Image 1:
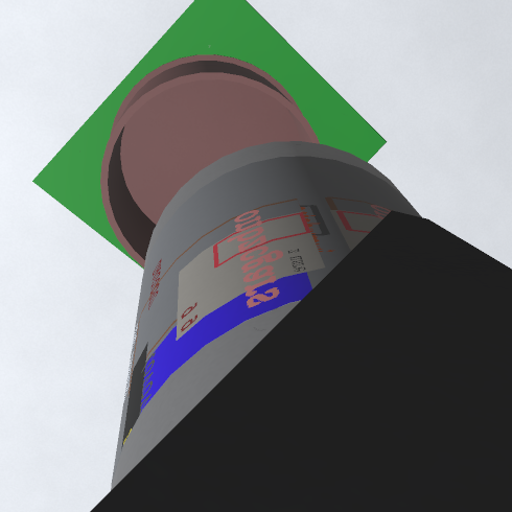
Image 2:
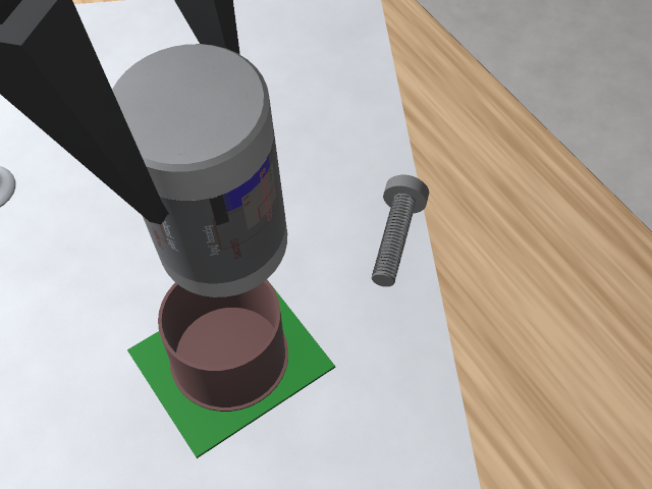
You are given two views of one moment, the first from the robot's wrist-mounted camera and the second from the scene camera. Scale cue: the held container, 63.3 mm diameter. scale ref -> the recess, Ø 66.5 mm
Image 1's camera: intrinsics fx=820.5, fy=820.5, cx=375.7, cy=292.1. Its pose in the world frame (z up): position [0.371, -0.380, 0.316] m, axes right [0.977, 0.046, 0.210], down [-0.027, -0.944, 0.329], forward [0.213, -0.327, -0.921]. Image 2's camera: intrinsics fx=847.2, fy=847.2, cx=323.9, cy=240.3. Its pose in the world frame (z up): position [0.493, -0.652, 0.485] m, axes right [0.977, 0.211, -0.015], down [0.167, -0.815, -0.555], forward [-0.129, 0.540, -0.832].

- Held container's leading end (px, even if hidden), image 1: [289, 277]
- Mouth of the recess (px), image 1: [217, 187]
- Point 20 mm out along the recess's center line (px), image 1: [219, 201]
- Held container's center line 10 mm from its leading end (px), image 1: [294, 294]
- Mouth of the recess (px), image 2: [219, 314]
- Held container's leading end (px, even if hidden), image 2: [223, 241]
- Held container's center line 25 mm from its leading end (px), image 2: [216, 214]
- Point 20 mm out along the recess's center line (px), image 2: [215, 297]
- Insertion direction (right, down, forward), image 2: [0.01, 0.55, 0.83]
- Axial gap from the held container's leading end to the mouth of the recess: 84.1 mm
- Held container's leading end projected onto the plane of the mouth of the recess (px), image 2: [240, 322]
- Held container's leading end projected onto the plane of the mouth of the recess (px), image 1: [260, 195]
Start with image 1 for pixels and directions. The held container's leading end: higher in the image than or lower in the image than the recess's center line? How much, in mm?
3.3 mm lower
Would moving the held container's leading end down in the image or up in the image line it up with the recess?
Up
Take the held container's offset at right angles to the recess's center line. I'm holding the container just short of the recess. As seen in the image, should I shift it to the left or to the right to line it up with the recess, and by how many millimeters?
To the left, 13.2 mm
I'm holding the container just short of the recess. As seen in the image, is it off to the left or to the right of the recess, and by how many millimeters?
To the right, 13.2 mm
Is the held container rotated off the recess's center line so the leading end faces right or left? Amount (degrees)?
0 degrees
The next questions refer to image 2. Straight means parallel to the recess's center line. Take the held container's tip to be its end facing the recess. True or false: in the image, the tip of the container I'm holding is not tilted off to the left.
True
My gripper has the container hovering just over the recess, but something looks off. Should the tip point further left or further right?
Further left.
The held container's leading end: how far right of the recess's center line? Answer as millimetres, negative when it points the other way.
10.7
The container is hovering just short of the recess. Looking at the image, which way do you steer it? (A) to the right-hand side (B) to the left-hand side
B
